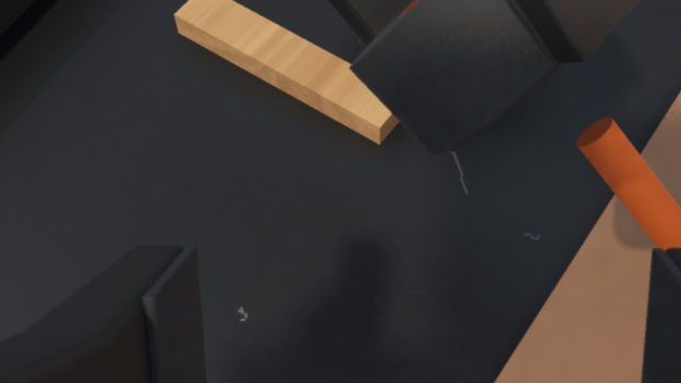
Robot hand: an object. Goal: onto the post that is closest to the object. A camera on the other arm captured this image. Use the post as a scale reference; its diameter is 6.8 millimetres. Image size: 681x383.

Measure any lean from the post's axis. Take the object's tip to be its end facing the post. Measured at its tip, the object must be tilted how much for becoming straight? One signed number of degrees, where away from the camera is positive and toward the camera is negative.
+7°
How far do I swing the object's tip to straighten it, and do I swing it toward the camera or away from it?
7°, away from the camera
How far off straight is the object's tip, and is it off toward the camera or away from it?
7°, toward the camera
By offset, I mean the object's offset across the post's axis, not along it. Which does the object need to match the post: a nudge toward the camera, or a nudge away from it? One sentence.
It needs a nudge toward the camera.
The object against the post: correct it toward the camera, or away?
toward the camera
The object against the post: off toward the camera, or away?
away
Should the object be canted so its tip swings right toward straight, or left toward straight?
Left
